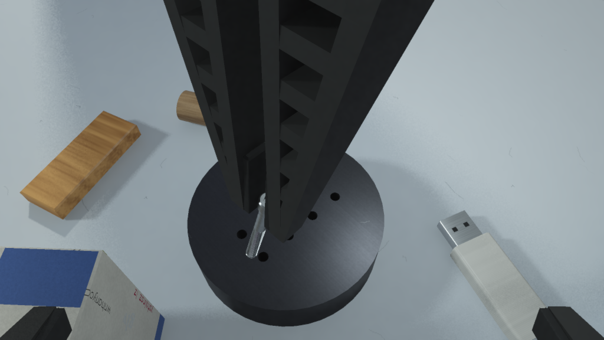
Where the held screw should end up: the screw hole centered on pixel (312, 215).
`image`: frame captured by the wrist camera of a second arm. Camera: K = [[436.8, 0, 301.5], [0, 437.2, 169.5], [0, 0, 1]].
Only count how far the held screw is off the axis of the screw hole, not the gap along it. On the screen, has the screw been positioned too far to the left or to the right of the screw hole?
It has been positioned too far to the left.
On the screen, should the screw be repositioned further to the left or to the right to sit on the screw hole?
It should be repositioned further to the right.
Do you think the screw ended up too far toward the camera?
Yes
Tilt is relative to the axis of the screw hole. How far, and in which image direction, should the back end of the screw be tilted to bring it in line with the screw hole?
14.2° to the left
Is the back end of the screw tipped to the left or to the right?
right
